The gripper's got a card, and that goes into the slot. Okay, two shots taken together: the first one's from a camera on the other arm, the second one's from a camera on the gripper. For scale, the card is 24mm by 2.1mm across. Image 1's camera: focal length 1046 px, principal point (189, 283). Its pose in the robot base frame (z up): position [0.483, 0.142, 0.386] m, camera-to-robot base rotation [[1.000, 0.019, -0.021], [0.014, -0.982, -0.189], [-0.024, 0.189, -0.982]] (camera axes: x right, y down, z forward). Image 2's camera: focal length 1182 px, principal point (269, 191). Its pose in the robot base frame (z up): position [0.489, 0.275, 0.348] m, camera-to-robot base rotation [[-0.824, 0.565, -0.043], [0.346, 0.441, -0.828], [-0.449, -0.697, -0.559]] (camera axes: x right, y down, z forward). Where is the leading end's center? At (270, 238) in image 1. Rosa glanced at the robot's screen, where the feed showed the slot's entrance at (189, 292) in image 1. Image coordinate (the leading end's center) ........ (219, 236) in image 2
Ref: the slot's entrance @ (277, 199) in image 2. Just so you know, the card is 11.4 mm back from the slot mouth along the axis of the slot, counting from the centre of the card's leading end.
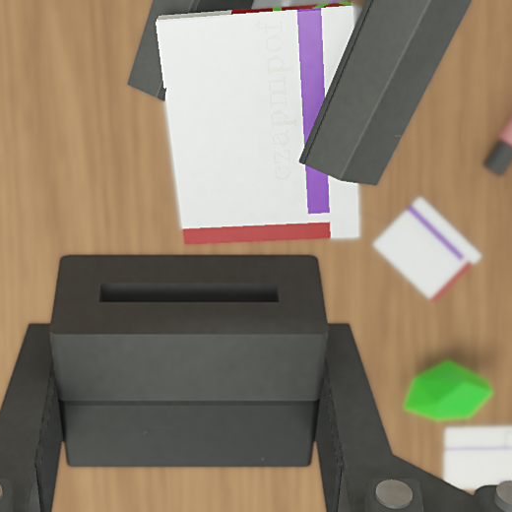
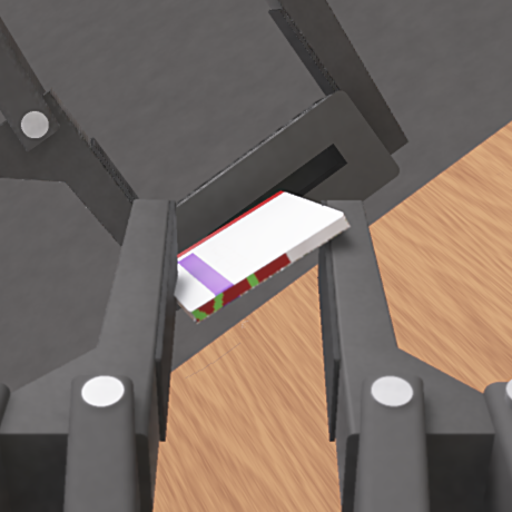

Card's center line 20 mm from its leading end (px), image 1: (260, 102)
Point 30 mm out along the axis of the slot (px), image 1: (189, 117)
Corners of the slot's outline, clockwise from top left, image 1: (100, 283), (277, 283), (279, 302), (99, 302)
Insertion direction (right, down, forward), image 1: [0.00, 0.75, 0.66]
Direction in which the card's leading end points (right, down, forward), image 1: [0.11, 0.84, 0.53]
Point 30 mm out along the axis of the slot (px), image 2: (294, 205)
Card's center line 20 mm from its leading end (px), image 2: (249, 254)
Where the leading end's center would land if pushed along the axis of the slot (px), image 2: (217, 231)
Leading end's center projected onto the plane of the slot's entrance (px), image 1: (266, 299)
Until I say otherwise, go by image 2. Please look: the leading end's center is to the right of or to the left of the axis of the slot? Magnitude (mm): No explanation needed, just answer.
10.0 mm left
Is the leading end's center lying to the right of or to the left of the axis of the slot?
Left
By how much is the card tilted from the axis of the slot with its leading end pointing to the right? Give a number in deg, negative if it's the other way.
-11
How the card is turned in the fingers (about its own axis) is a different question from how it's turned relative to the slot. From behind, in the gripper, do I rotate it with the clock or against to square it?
with
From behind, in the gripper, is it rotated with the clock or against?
against
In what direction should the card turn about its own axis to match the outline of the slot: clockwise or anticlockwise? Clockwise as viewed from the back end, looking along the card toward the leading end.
Anticlockwise
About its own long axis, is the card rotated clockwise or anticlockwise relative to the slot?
Clockwise
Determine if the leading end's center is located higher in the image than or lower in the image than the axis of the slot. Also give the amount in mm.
5.4 mm lower
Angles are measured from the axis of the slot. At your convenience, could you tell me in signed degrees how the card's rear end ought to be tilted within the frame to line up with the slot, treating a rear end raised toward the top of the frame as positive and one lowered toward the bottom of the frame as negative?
+4°
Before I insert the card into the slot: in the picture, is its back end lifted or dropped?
Dropped
